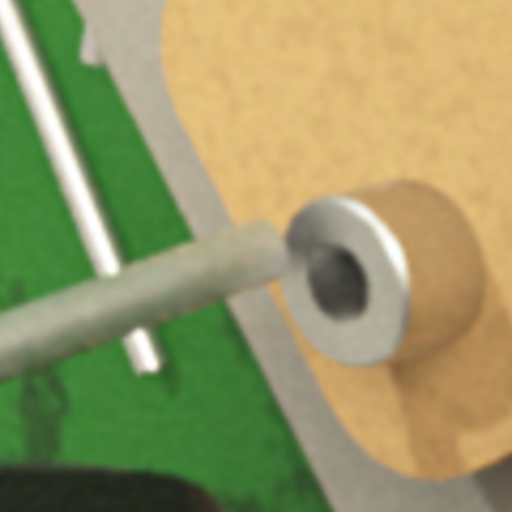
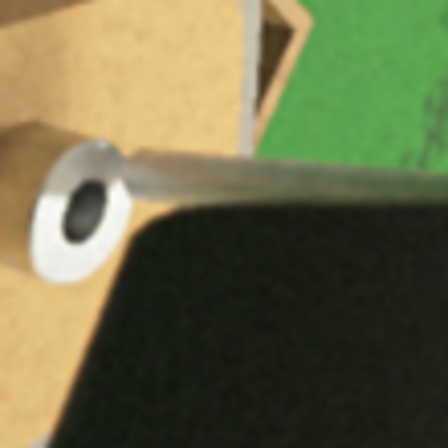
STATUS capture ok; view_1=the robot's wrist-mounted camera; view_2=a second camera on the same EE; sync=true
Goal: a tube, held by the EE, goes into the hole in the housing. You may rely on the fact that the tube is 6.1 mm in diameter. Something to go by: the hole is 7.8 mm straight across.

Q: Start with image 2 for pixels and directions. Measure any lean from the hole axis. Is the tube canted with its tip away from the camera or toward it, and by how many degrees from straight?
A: Tip away from the camera, 8.2°
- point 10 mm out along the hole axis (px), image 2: [163, 235]
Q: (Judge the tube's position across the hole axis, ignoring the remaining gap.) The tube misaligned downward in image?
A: No
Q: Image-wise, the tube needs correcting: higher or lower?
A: Lower
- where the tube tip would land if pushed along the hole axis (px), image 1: [289, 242]
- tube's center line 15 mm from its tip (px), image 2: [252, 184]
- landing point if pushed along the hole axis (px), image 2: [122, 169]
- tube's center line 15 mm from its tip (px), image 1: [125, 301]
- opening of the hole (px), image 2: [85, 212]
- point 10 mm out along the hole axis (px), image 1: [246, 307]
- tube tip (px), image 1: [268, 247]
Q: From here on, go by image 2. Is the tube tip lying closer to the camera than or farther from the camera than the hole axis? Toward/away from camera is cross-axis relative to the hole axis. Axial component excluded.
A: farther
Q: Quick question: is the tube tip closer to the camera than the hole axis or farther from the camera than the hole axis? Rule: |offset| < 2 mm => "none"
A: farther
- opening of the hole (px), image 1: [337, 283]
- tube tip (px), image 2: [140, 174]
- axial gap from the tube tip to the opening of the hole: 2.4 mm
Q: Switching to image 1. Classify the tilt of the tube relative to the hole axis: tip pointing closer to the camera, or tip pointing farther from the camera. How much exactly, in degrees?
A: 9.8 degrees closer
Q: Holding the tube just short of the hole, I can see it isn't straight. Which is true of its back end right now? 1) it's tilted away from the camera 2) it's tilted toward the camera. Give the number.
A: 1
